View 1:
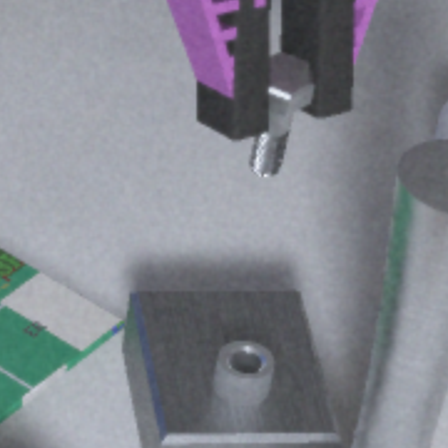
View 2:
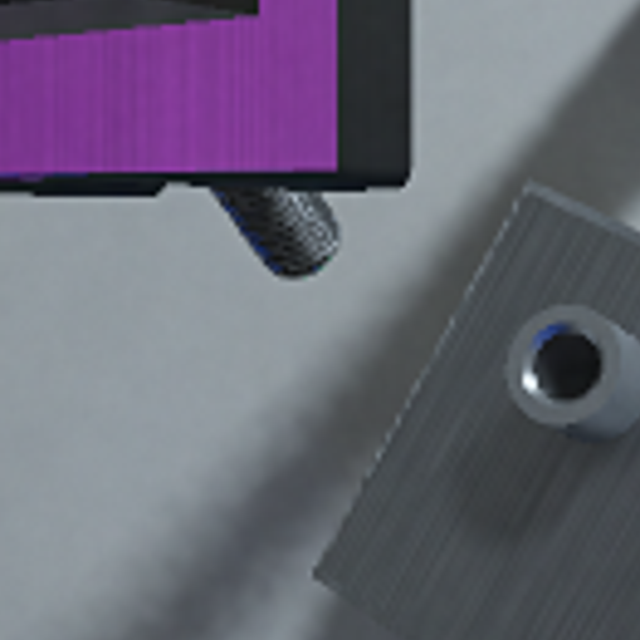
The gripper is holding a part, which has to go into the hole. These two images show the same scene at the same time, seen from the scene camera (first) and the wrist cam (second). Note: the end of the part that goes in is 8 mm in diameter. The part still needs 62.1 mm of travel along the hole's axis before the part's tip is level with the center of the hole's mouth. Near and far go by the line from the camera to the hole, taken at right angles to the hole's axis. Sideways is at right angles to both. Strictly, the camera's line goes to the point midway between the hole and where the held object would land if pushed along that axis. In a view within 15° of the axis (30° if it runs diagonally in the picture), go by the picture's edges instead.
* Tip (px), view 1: [265, 164]
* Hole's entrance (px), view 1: [246, 359]
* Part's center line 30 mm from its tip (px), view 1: [282, 88]
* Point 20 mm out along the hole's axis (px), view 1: [257, 301]
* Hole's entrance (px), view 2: [562, 364]
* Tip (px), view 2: [301, 243]
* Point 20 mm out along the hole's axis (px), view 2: [488, 320]
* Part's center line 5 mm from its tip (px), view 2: [282, 215]
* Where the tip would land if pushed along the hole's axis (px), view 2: [578, 398]
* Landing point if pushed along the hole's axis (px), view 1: [229, 352]
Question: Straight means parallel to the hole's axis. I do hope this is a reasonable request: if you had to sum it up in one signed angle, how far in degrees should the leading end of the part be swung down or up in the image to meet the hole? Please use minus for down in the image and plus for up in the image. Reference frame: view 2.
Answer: +15.6°
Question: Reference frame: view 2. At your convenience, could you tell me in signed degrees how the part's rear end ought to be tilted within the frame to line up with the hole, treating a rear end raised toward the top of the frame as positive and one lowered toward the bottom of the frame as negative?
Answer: -15.6°
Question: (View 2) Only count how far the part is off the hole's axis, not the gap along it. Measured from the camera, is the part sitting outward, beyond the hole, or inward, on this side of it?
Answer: Inward
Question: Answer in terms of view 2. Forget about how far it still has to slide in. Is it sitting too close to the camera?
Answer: Yes
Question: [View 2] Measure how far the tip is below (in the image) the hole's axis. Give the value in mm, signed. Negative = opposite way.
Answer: 2.5
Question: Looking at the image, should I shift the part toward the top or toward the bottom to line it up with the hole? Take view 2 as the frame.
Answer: Shift it toward the top of the image.
